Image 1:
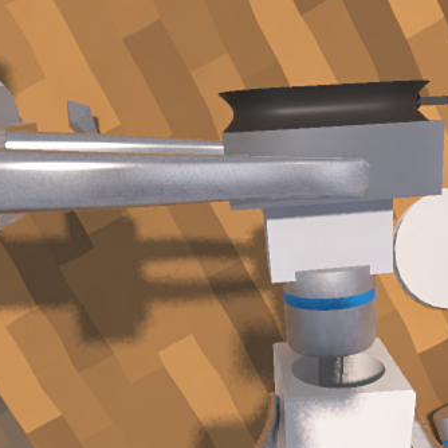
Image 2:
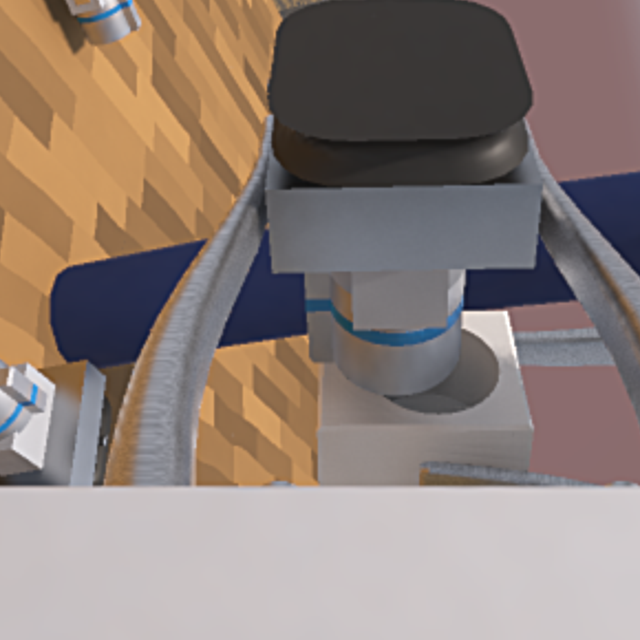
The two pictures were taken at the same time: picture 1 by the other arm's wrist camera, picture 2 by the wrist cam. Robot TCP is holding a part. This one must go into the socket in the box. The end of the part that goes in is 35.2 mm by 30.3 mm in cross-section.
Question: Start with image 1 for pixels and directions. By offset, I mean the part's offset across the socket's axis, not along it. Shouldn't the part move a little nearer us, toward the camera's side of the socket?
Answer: Yes
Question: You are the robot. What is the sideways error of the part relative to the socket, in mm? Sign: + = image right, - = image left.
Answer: -2.3 mm
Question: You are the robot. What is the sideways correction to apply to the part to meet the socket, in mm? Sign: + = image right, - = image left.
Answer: +2.3 mm
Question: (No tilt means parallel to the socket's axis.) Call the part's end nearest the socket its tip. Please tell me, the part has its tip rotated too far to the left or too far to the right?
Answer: Too far to the right.
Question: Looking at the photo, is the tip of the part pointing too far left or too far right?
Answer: It's pointing too far right.
